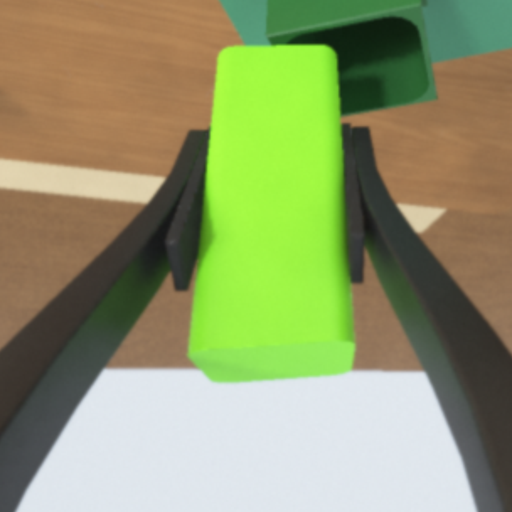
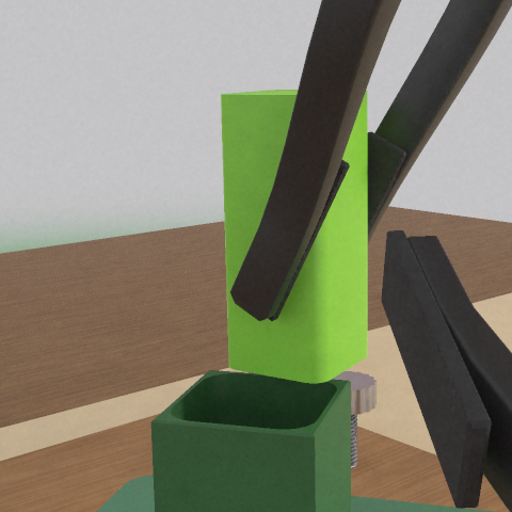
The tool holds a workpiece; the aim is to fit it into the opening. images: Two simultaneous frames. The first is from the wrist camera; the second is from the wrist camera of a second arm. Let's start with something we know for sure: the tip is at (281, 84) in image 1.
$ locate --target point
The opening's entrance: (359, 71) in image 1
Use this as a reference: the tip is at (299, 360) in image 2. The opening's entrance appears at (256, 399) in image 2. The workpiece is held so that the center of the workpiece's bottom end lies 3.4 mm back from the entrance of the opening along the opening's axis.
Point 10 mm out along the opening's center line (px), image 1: (362, 106)
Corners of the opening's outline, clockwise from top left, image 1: (274, 39), (415, 10), (432, 98), (315, 119)
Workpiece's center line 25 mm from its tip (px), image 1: (279, 181)
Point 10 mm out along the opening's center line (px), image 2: (255, 352)
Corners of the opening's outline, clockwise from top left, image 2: (160, 418), (212, 371), (343, 381), (309, 432)
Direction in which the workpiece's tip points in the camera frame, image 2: [0.02, 0.98, 0.20]
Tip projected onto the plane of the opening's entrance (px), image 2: (299, 375)
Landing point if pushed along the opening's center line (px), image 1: (281, 72)
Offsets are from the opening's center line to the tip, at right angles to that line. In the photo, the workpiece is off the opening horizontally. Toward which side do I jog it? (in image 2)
The left side
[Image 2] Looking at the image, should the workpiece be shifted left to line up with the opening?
Yes
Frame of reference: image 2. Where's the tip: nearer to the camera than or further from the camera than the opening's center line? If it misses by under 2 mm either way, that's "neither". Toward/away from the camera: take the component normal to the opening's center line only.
Further
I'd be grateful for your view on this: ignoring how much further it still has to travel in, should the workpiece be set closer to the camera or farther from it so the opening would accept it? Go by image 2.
closer
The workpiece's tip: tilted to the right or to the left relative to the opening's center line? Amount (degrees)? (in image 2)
0°
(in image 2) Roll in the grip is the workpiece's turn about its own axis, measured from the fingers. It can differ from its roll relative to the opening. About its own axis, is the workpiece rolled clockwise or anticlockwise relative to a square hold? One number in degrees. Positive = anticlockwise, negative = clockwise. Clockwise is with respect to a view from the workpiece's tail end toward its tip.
0
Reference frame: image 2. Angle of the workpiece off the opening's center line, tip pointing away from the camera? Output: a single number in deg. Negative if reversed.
1
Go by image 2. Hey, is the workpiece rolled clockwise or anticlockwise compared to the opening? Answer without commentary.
Clockwise
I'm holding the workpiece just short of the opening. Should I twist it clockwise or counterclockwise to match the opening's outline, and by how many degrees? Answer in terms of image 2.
Counterclockwise, 15 degrees.
